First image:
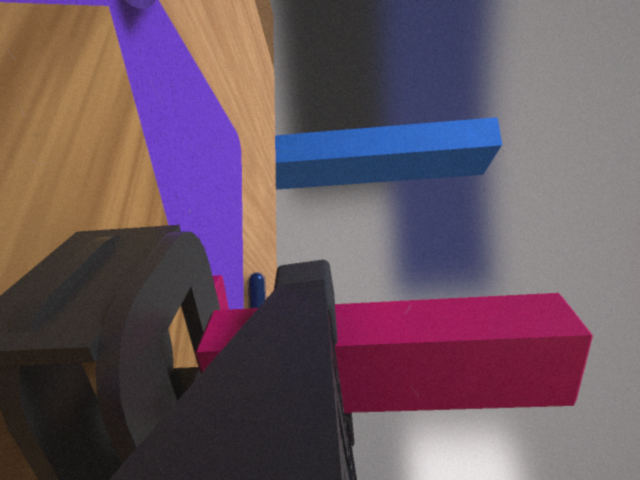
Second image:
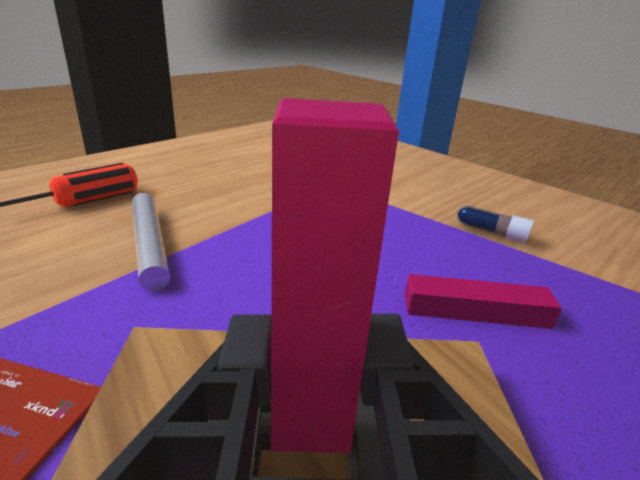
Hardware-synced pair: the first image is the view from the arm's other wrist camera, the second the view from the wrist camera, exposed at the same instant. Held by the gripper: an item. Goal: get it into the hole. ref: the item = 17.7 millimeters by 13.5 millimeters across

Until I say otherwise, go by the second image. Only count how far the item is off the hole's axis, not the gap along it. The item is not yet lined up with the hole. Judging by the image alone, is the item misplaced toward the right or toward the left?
Toward the right

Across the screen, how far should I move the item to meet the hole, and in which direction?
0.6 mm to the left

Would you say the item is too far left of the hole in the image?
No

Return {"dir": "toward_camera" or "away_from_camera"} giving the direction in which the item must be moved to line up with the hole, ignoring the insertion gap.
{"dir": "away_from_camera"}

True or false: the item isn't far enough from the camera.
True
